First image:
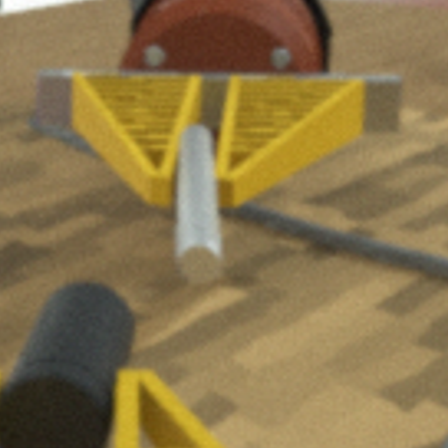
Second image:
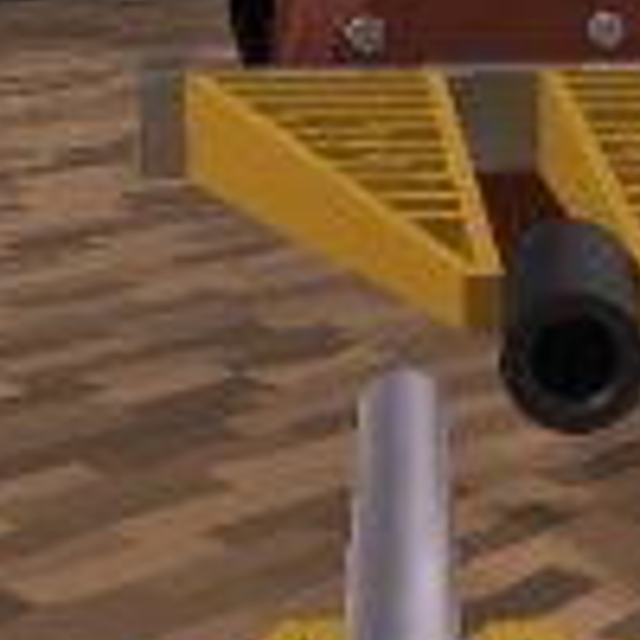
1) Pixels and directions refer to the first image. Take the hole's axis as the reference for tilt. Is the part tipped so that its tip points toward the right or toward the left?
Its tip points toward the right.
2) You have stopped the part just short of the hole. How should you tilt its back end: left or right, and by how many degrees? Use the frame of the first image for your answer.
Right, 4°
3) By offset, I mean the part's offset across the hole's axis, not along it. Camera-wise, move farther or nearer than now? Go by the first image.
Farther
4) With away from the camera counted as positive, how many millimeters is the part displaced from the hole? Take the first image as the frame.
-5.8 mm
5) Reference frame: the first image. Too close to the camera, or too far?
Too close.
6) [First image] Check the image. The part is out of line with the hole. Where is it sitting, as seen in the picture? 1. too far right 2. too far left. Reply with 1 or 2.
1
